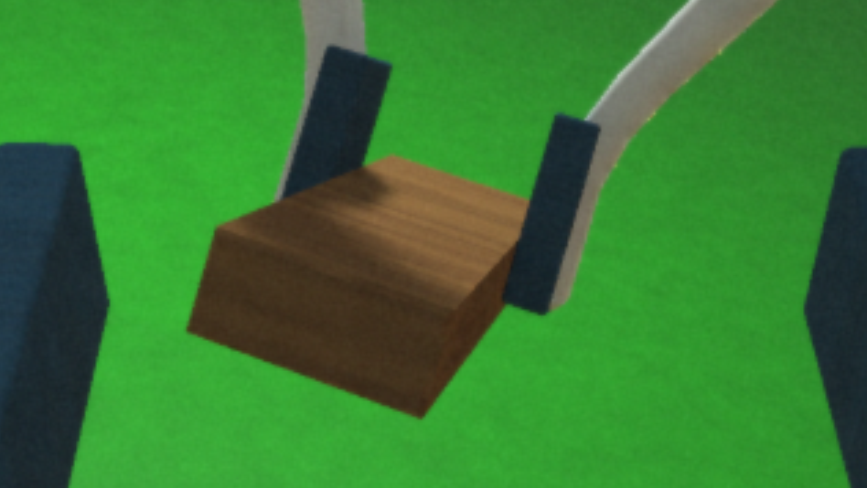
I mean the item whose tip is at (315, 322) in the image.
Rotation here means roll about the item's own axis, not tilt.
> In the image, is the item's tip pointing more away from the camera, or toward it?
Toward

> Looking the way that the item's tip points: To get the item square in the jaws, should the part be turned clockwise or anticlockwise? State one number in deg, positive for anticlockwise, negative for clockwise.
-1
